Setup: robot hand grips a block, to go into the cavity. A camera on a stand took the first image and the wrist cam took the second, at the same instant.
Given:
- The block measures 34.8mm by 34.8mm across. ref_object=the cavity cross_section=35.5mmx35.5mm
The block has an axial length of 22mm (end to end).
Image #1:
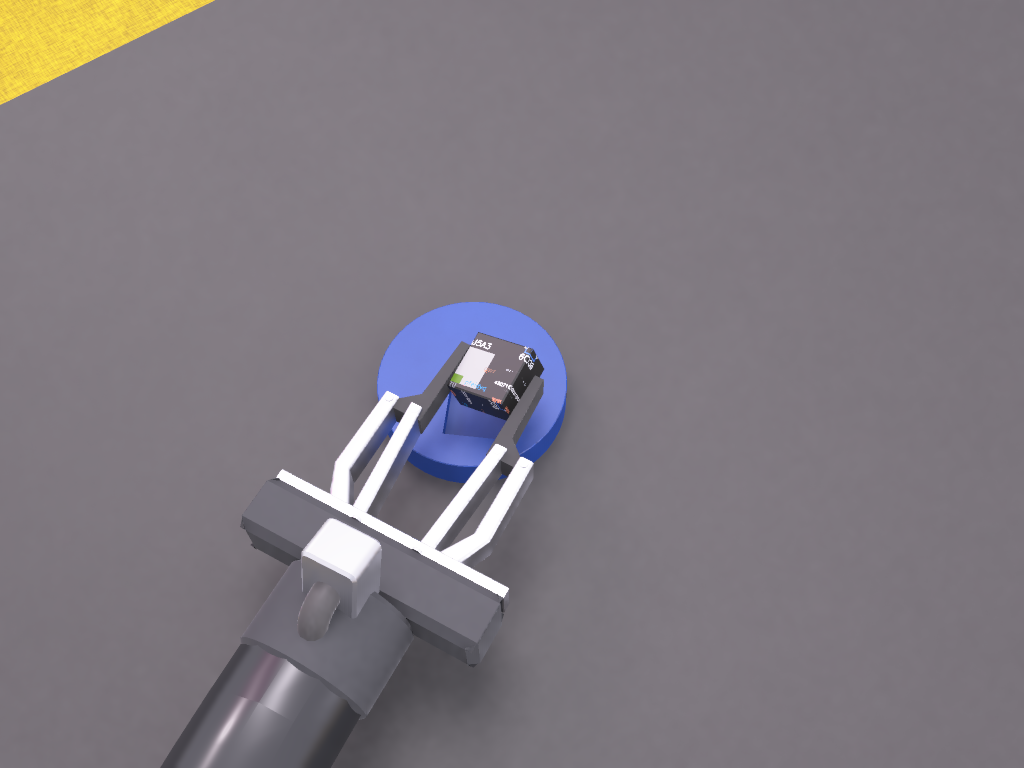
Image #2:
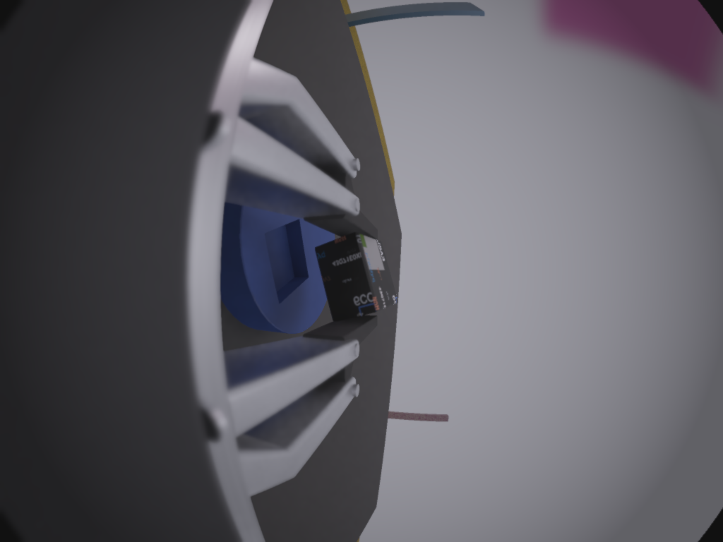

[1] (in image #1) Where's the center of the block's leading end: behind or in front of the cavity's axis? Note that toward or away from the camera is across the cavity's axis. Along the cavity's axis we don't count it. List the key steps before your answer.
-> Image #1: leading end at [502, 387], cavity at [478, 408]
Image #2: leading end at [339, 283], cavity at [289, 258]
Let g be the gap along the axis, d the offset away from image #1's camera, and s the offset to the right in image #1
s ≈ 13.7 mm
In image #1 it looks 10.3 mm out along the axis: 0.48 g + 0.88 d - 0.02 s = 10.3
In image #2 it looks 24.8 mm out along the axis: 0.86 g + 0.45 d + 0.23 s = 24.8
Solving: g = 26.4 mm, d = -2.4 mm
=> In front

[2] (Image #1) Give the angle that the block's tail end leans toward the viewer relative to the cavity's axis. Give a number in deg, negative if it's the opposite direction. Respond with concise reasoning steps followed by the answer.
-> Leading end at [502, 387]
20 mm back along its center line: [490, 368]
If it were straight, that would be at [502, 368]
The difference has a component of 1.6 px away from the viewer
At about 1.65 px/mm, that's 1.6 / 1.65 = 1.0 mm
Its tail end leans asin(1.0 / 20) = 3° that way, so its leading end points toward the viewer
=> -3

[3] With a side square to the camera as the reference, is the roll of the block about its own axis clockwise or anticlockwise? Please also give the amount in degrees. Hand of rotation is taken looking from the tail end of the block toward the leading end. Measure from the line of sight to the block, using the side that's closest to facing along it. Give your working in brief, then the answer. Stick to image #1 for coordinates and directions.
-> Across its leading end, its midline runs from [488, 413] to [516, 362]
Square to the camera, that would run from [476, 404] to [528, 371]
So it's rolled about 34° anticlockwise
=> Anticlockwise, 34°

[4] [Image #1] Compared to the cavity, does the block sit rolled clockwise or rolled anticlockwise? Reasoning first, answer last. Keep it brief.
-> Across its leading end, its midline runs from [488, 413] to [516, 362]
Matched to the cavity, that would run from [498, 414] to [506, 361]
So it's rolled about 22° clockwise
=> Clockwise

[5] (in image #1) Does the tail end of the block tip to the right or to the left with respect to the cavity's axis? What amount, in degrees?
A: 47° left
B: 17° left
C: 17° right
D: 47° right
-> B

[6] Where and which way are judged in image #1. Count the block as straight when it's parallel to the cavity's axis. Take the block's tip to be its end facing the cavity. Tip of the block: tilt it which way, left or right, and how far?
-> 17° to the left

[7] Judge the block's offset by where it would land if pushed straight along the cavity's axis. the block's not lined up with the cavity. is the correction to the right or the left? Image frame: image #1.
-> to the left
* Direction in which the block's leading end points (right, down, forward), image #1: [0.31, 0.50, 0.81]
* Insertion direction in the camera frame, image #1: [0.01, 0.49, 0.87]
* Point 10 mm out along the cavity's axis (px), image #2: [306, 258]
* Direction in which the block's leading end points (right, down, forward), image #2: [-0.89, 0.28, 0.36]
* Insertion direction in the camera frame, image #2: [-0.96, 0.00, 0.26]
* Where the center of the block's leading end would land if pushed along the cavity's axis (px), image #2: [294, 282]
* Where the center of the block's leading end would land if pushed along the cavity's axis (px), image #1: [503, 410]

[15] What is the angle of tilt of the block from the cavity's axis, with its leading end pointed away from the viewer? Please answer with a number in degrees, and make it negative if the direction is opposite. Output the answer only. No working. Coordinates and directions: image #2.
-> 6
